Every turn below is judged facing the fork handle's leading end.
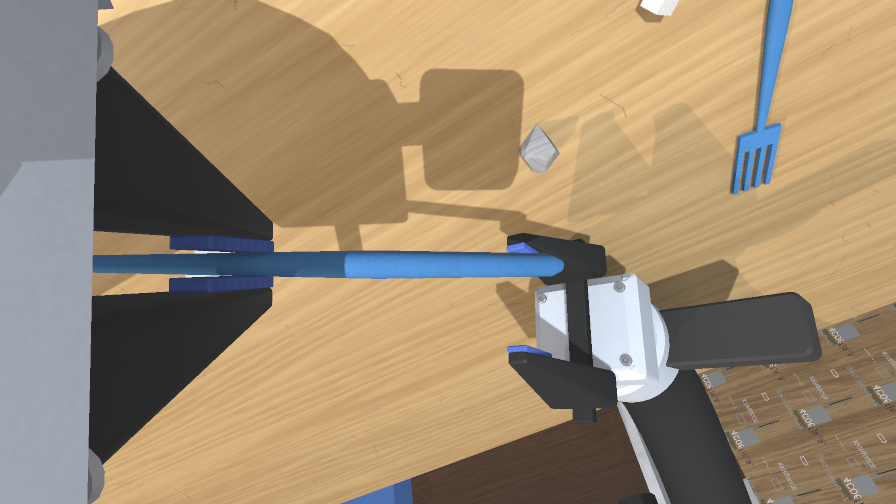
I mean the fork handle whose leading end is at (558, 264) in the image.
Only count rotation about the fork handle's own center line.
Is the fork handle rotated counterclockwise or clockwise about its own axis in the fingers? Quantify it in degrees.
counterclockwise, 15°
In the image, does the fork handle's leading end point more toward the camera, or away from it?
away
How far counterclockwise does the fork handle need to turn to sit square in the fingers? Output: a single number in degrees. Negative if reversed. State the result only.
-15
